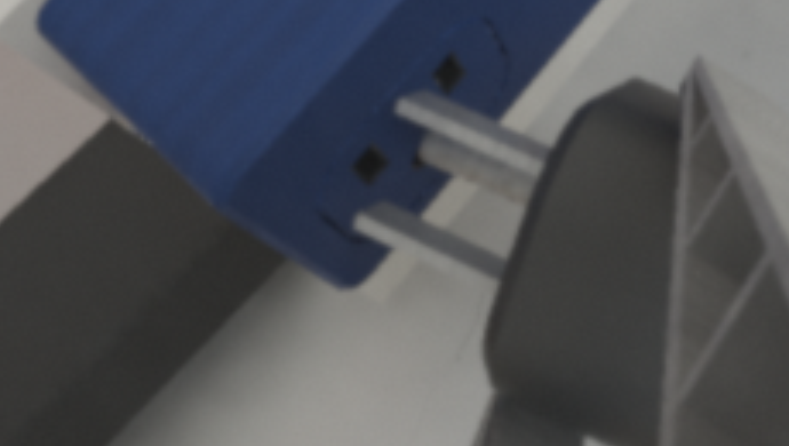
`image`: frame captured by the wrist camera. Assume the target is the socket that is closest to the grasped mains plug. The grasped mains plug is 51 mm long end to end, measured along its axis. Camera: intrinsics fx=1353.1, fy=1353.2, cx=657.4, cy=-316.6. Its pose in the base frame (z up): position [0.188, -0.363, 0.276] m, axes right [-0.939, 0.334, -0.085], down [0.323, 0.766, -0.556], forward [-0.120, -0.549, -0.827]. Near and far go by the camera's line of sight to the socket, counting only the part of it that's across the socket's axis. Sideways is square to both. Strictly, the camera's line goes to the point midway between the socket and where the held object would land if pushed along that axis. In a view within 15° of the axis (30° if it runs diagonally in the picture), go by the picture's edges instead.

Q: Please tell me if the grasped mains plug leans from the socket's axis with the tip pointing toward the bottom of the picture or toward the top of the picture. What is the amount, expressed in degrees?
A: 15° down
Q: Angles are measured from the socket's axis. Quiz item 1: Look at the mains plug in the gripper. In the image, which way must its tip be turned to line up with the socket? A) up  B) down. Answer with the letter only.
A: A
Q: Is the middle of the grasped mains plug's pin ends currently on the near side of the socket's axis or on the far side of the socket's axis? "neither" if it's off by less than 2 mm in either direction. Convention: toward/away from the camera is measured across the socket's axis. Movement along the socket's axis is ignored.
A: near side
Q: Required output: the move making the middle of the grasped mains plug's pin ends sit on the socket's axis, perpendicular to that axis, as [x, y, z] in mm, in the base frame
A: [-2.1, -1.3, -4.2]
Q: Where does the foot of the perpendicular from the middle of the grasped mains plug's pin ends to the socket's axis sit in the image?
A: (430, 139)
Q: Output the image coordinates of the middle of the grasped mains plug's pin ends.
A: (406, 147)
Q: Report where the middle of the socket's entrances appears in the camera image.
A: (421, 131)
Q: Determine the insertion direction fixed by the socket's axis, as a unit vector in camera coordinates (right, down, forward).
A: [-0.78, -0.48, 0.40]
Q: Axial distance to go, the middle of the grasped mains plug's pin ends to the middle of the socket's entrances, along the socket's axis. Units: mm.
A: 1.4 mm
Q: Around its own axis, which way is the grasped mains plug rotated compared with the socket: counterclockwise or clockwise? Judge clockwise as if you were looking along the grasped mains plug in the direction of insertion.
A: counterclockwise
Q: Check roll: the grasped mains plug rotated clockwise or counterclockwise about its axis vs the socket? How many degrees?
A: 26° counterclockwise
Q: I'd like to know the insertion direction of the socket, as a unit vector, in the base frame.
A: [0.53, -0.85, 0.00]
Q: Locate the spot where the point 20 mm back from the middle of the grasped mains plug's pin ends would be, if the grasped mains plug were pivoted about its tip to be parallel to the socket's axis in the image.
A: (539, 264)
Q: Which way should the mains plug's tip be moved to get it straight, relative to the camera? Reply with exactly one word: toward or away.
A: away
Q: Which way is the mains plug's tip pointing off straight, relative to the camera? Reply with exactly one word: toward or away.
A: toward
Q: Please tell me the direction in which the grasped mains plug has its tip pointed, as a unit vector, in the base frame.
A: [0.73, -0.69, 0.03]
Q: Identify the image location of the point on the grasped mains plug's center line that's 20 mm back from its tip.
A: (566, 221)
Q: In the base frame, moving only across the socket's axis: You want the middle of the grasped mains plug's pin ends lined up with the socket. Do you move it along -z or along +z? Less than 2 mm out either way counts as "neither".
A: -z
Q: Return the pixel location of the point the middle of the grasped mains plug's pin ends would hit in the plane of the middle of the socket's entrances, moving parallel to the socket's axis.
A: (397, 139)
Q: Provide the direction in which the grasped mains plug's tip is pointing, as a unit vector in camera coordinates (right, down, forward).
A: [-0.91, -0.31, 0.27]
